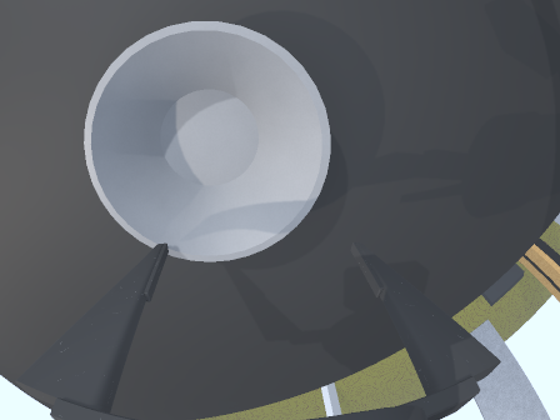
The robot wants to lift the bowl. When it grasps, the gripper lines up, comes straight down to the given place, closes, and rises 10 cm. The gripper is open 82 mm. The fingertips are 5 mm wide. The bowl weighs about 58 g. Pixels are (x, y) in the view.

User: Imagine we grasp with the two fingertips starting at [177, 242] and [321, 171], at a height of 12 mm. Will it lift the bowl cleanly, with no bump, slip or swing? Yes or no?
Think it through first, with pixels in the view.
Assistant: Way in: clear.
The fingers overlap it by 20 mm from their tips.
They meet a corner or a slope.
That's too steep for friction to hold.
Answer: No
